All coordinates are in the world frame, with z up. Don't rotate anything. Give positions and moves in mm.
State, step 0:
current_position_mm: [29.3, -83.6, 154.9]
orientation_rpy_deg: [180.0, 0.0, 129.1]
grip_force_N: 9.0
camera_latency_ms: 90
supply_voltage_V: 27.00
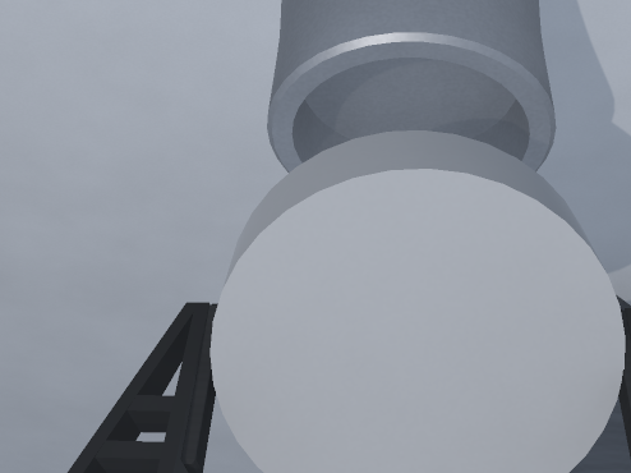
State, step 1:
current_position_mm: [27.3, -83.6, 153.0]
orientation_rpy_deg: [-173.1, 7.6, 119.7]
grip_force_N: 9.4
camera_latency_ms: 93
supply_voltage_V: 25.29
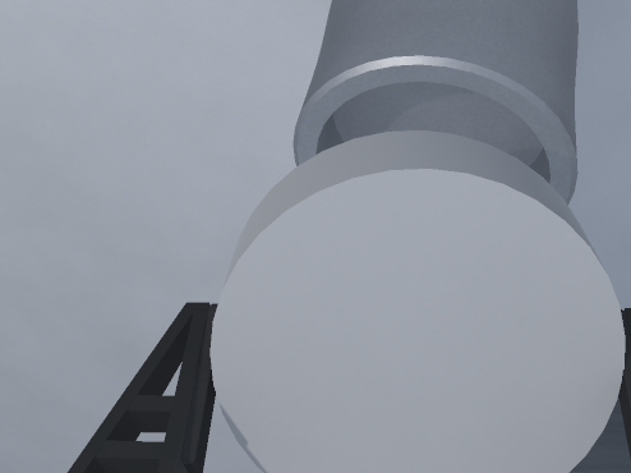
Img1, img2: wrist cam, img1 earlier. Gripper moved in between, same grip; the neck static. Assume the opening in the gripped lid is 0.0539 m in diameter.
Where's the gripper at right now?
[27.3, -83.6, 153.0]
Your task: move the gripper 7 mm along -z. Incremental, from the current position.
[0.0, 0.0, -7.0]
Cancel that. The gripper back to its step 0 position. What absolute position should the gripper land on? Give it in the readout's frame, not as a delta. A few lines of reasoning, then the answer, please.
Now at [27.3, -83.6, 153.0]
Move by [2.0, 0.0, 1.9]
x: 27.3 + 2.0 = 29.3
y: -83.6 + 0.0 = -83.6
z: 153.0 + 1.9 = 154.9
So: [29.3, -83.6, 154.9]
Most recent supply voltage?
25.29 V
